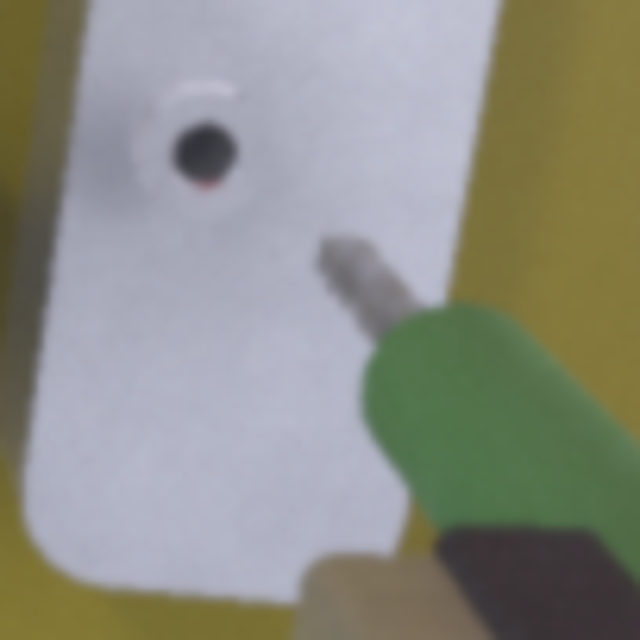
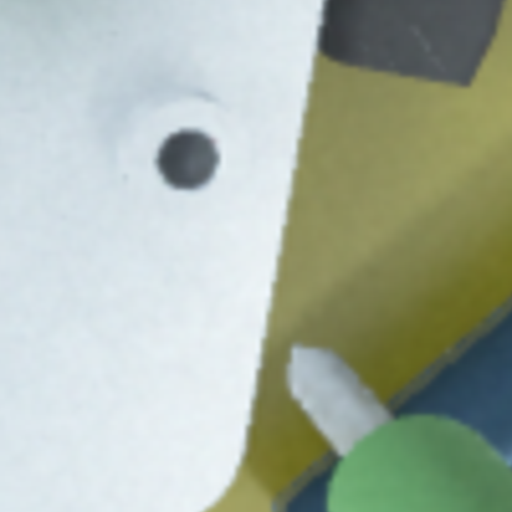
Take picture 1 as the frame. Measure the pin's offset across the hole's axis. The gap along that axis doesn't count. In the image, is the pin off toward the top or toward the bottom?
Top

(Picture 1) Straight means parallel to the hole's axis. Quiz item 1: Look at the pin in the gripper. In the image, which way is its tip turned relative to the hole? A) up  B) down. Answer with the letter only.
A

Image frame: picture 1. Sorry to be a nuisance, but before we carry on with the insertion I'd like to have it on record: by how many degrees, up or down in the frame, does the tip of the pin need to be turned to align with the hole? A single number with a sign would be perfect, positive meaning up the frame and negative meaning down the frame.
-2°

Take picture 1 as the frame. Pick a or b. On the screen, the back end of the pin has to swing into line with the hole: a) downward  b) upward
b
